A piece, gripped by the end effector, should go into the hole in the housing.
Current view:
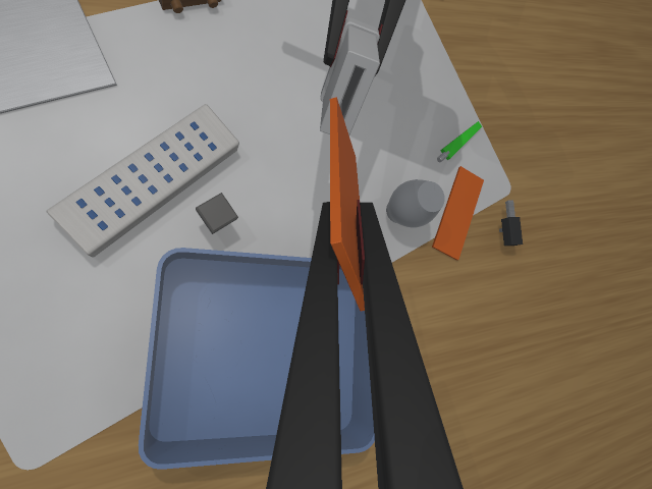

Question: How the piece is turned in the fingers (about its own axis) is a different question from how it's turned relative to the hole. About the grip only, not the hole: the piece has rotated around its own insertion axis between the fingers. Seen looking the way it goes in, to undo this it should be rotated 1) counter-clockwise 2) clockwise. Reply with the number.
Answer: 2

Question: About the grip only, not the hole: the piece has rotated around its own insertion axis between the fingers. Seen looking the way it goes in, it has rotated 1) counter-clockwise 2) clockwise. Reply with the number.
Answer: 1

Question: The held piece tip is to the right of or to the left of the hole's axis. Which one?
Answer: left

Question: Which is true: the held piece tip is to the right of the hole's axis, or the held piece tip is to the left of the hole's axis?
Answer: left

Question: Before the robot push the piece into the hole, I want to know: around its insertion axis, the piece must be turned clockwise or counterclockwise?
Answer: Clockwise

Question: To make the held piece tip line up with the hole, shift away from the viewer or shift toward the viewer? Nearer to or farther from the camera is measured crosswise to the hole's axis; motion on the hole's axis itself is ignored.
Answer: toward

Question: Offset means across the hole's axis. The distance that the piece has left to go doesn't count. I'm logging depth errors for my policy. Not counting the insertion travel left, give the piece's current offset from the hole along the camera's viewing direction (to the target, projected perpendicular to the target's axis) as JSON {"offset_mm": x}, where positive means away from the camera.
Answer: {"offset_mm": 1.2}

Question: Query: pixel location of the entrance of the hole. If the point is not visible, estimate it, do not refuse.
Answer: [348, 99]

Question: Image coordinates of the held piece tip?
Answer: [343, 129]

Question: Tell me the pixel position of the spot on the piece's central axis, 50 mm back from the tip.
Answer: [347, 207]

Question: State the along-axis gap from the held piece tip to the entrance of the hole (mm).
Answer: 24.3 mm

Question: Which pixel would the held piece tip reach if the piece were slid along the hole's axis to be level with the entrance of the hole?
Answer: [344, 101]

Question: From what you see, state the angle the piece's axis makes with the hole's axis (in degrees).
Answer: 2°
